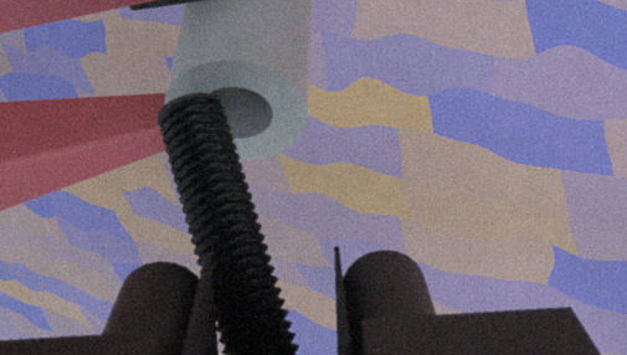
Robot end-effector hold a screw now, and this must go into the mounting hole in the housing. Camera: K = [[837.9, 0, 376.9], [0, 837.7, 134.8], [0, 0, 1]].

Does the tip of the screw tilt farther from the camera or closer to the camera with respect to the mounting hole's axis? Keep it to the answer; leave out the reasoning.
Closer
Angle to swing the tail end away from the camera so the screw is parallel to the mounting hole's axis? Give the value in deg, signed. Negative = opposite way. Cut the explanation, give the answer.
-14.6
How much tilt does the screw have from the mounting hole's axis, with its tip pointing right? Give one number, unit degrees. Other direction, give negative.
-22.7
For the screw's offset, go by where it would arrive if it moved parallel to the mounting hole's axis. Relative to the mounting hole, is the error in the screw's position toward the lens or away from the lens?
Toward the lens
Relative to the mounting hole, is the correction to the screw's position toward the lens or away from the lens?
Away from the lens
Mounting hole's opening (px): (236, 113)
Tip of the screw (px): (189, 109)
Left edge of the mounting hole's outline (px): (199, 107)
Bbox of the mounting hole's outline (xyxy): [199, 86, 272, 138]
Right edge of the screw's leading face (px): (220, 103)
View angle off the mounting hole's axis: 45.5°
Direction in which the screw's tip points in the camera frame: [-0.34, -0.86, 0.38]
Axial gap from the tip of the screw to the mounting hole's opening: 4.6 mm
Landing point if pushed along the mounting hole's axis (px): (193, 87)
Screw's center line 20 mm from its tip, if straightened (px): (169, 215)
